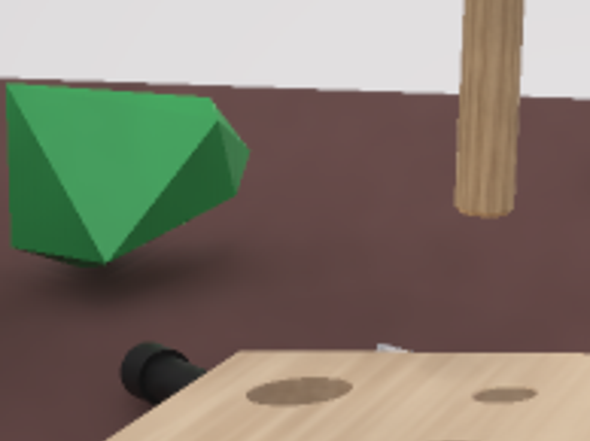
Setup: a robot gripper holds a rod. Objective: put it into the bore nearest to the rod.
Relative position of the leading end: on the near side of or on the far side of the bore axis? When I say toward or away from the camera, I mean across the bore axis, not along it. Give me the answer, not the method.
far side

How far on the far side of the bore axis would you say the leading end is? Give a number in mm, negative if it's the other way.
5.8

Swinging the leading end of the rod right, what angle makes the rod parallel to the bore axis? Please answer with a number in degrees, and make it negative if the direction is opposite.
6.3

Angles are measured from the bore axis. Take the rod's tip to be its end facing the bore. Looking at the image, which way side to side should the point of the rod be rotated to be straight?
Right

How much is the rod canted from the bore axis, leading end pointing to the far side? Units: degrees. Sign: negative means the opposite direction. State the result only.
0.6
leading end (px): x=484, y=212
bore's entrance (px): x=504, y=393
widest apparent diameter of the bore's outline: 64 px
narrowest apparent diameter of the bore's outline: 17 px
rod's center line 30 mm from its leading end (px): x=493, y=18
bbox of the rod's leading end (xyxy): [460, 207, 507, 217]
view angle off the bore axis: 74.8°
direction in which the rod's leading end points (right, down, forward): [-0.06, 0.97, 0.25]
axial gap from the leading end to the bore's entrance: 27.8 mm
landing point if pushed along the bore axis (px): x=495, y=385
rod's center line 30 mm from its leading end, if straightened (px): x=471, y=17
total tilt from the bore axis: 6.3°
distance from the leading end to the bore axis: 5.9 mm
